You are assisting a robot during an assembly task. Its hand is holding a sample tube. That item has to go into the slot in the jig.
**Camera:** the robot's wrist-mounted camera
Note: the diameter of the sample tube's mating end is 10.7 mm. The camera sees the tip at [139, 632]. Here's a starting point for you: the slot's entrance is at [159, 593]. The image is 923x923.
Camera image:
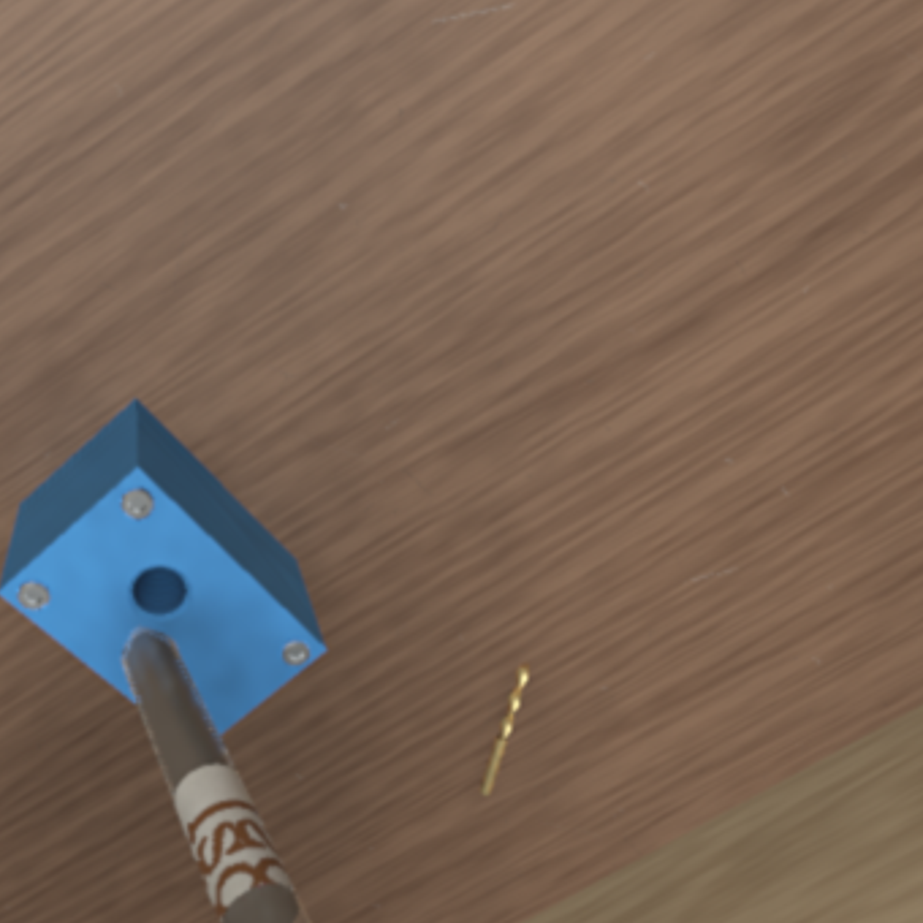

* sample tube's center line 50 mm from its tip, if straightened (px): [142, 796]
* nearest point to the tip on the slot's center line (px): [163, 656]
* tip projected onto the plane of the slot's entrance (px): [138, 571]
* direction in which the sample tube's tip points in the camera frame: [-0.35, -0.45, 0.82]

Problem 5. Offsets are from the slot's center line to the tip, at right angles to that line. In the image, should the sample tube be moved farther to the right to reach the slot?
Yes

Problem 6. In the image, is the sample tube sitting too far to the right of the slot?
No

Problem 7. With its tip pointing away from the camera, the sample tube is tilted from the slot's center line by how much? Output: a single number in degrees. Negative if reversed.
1

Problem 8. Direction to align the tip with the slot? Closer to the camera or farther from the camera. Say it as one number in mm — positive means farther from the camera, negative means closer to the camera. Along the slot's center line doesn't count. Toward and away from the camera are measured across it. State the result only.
6

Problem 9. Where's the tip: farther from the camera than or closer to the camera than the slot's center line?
closer
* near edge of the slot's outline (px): [158, 569]
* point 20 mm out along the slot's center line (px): [162, 639]

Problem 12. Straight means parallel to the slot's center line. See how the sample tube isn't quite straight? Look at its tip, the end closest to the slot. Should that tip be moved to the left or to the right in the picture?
Right

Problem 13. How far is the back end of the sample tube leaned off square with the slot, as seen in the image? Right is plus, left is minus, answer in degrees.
11°
